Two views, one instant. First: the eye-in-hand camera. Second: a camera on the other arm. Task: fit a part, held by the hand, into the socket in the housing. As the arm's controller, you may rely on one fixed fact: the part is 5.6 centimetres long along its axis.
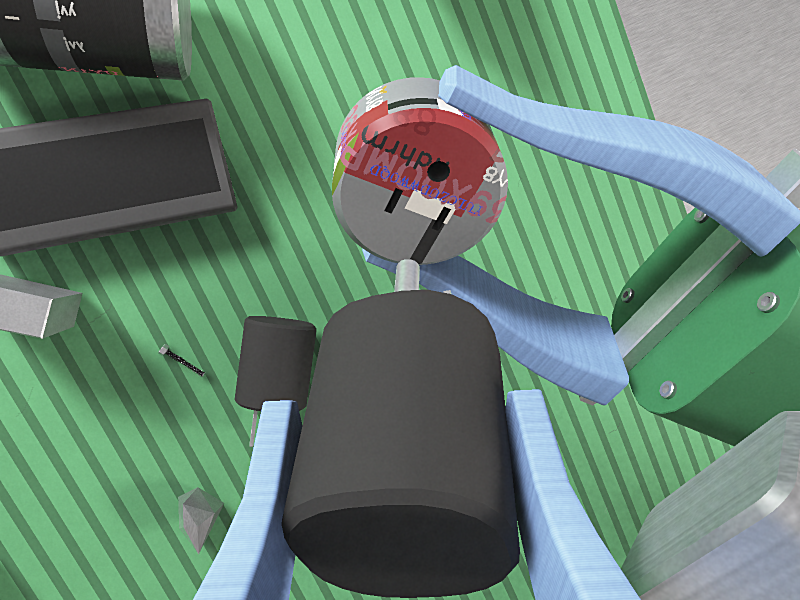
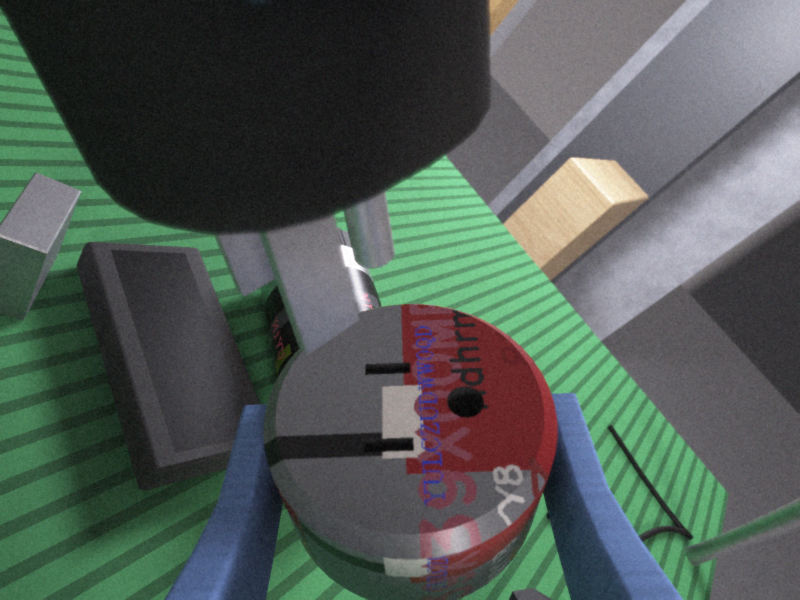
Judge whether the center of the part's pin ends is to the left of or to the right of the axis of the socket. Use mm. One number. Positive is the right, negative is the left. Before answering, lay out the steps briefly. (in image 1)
Tip at (415, 287), socket at (427, 192)
Gap along the axis ≈ 24.1 mm
Pushed straight in, it lands at (409, 225)
Its miss has a component of 22.1 px to the left
Scale that way ≈ 4.17 px/mm
Offset = 22.1 / 4.17 = 5.3 mm
So: -5.3

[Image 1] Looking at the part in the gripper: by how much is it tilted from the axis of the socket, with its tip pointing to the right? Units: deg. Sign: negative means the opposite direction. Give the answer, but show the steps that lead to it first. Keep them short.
Tip at (415, 287)
50 mm back along its center line: (403, 516)
If it were straight, that would be at (438, 509)
The difference has a component of 36.1 px to the left
At about 6.94 px/mm, that's 36.1 / 6.94 = 5.2 mm
Its back end leans asin(5.2 / 50) = 6° that way, so its tip points to the right
So: 6

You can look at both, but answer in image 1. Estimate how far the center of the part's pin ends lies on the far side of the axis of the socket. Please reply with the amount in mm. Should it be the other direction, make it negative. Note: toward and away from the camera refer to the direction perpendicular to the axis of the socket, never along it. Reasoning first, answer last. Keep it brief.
Image 1: tip at (415, 287), socket at (427, 192)
Image 2: tip at (334, 283), socket at (424, 403)
Let g be the gap along the axis, d the offset away from image 1's camera, and s the offset to the right in image 1
s ≈ -5.3 mm
In image 1 it looks 19.1 mm out along the axis: 0.5 g + 0.87 d + 0.04 s = 19.1
In image 2 it looks 12.9 mm out along the axis: 0.55 g - 0.48 d - 0.68 s = 12.9
Solving: g = 24.2 mm, d = 8.3 mm
So: 8.3

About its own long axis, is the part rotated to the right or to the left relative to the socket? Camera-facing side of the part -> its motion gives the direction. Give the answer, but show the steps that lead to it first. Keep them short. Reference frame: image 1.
Across its tip, its midline runs from (383, 293) to (448, 281)
Matched to the socket, that would run from (384, 275) to (445, 299)
So it's rolled about 40° to the left
So: left

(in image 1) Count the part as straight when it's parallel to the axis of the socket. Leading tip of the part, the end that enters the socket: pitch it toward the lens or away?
Away

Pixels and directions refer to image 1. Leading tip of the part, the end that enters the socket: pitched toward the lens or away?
Toward the lens
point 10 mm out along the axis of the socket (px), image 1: (430, 215)
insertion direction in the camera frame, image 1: [-0.04, -0.65, 0.76]
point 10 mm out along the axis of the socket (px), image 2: (423, 359)
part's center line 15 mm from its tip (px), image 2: (302, 160)
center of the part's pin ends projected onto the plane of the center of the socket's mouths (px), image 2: (354, 405)

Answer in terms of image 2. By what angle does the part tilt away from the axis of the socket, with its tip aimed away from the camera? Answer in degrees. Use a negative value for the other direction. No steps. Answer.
-4
